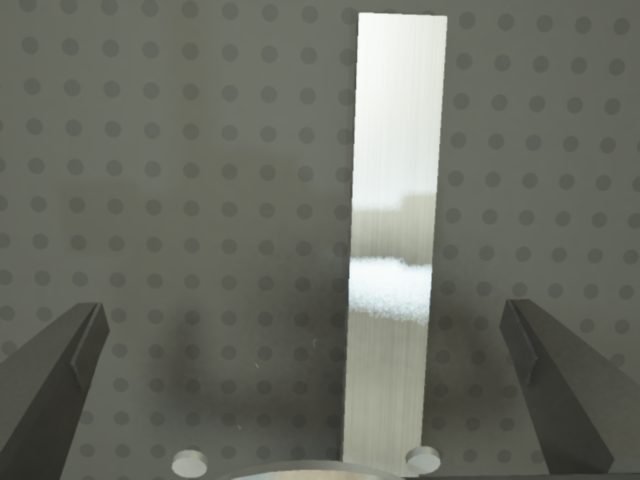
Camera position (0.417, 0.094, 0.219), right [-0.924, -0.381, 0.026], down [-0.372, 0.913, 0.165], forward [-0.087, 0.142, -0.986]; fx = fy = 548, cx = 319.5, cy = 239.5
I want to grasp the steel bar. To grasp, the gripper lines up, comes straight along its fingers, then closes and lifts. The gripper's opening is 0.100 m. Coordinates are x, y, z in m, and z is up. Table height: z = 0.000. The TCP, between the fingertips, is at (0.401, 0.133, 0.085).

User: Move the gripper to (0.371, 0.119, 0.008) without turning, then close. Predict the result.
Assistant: It's held firmly, and lifts cleanly.

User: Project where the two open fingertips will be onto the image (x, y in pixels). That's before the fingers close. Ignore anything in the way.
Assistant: (262, 251) and (515, 250)

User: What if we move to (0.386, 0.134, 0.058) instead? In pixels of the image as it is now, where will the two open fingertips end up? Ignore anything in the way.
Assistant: (184, 310) and (513, 308)

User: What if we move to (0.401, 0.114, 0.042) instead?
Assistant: (173, 224) and (480, 222)
